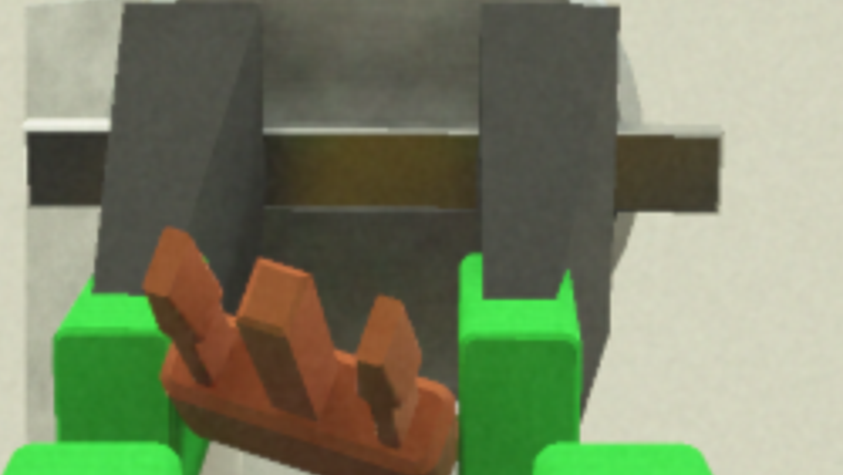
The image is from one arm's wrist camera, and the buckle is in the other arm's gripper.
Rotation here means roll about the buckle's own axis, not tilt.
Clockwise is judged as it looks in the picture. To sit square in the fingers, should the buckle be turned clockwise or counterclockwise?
Counterclockwise

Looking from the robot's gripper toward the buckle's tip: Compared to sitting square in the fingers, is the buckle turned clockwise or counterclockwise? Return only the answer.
Counterclockwise

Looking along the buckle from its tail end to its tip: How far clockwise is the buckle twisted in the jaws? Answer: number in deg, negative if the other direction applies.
-18
